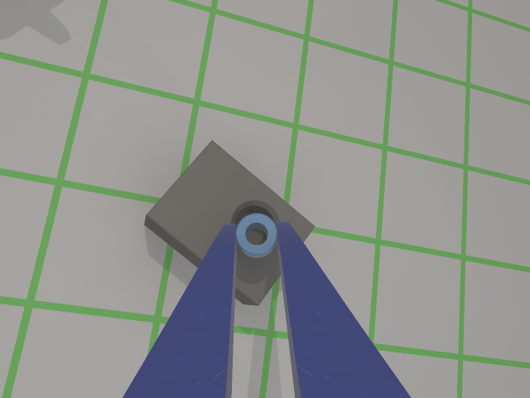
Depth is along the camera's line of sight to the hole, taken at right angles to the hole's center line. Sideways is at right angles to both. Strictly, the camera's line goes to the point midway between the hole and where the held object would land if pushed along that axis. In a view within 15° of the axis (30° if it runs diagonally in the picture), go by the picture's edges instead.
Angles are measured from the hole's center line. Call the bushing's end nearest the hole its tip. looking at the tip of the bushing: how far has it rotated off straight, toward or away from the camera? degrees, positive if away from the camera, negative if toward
+14.0°

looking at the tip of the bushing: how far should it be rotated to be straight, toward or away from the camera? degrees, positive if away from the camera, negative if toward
-14.0°

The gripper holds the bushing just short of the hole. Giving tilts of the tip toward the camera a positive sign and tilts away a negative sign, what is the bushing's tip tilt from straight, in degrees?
-14.0°

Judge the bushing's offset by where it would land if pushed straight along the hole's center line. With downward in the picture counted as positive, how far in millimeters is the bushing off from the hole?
+4 mm

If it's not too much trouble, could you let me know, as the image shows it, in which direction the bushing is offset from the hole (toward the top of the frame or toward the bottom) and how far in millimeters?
Toward the bottom of the frame, 4 mm

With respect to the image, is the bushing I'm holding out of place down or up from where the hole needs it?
down

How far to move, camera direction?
2 mm away from the camera.

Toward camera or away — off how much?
2 mm toward the camera.

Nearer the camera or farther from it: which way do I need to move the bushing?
Farther from it.
